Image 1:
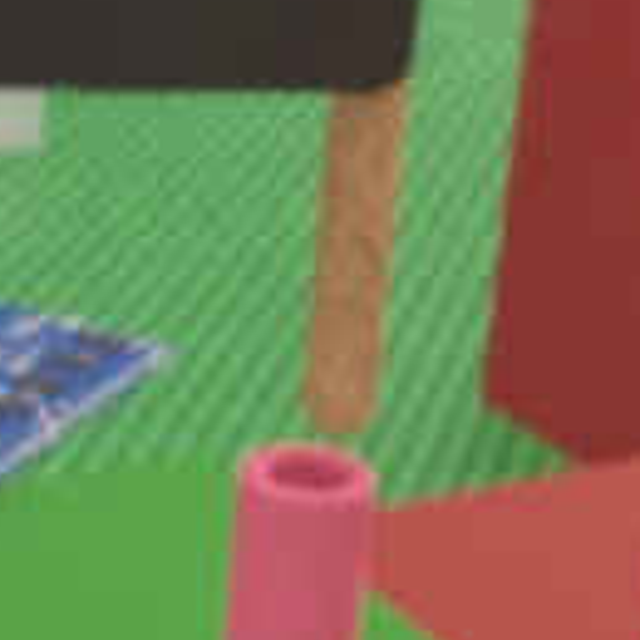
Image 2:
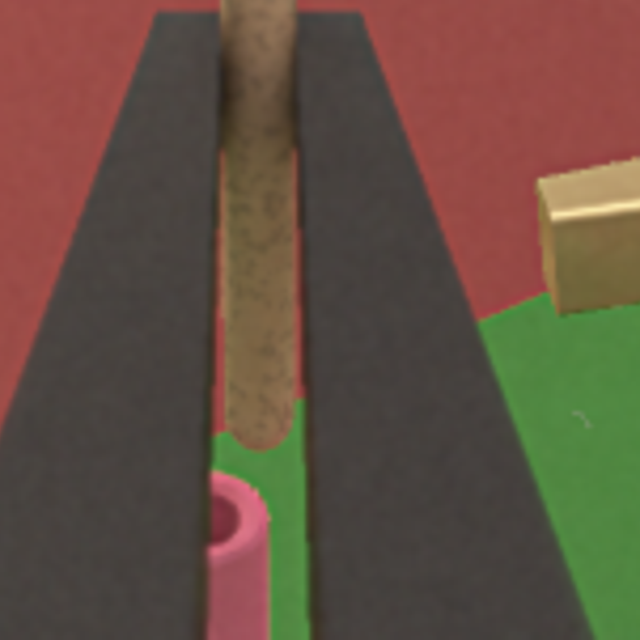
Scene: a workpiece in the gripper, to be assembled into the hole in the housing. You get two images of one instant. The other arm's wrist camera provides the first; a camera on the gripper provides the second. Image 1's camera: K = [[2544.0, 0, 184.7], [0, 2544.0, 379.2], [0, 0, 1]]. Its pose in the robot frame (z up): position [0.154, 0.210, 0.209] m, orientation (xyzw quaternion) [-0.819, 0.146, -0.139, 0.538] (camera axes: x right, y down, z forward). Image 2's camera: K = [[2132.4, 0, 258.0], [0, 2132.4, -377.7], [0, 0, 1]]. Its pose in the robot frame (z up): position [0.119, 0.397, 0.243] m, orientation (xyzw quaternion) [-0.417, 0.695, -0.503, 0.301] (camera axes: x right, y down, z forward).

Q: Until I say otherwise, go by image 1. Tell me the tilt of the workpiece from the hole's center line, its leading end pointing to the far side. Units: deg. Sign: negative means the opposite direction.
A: 0
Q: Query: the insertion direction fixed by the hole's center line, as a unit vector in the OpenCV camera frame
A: [-0.07, 0.92, 0.38]
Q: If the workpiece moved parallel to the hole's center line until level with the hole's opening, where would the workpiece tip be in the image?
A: (329, 497)
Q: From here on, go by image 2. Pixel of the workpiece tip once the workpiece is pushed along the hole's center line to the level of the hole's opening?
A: (259, 496)
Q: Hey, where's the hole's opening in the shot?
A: (202, 513)
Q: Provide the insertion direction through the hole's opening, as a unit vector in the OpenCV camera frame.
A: [0.00, 0.95, 0.31]
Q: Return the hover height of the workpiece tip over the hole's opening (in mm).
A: 4.5 mm
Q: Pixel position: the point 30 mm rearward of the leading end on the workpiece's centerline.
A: (258, 50)
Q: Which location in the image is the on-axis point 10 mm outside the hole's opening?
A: (201, 389)
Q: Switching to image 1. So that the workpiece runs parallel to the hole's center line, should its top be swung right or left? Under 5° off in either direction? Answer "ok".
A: ok
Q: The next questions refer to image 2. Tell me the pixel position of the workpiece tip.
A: (259, 441)
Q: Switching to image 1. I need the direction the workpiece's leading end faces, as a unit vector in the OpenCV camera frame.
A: [-0.06, 0.92, 0.38]
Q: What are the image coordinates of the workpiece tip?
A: (336, 433)
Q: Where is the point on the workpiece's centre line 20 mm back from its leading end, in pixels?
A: (365, 131)
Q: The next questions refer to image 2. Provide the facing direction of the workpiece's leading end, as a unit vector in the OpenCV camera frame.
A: [0.00, 0.95, 0.32]
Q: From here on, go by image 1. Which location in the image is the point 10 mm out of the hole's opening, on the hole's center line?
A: (321, 328)
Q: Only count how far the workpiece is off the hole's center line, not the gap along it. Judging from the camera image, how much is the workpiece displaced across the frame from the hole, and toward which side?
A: 1.6 mm toward the right
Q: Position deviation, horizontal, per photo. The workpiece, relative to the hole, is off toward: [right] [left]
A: Right
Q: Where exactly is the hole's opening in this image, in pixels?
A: (307, 470)
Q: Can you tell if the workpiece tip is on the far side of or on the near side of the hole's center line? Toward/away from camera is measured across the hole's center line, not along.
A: Near side
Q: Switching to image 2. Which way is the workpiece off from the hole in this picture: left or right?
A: right
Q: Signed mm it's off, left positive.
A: -3.9 mm
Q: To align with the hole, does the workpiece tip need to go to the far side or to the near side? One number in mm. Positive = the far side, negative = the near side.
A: -1.6
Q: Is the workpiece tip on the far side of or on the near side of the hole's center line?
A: Far side
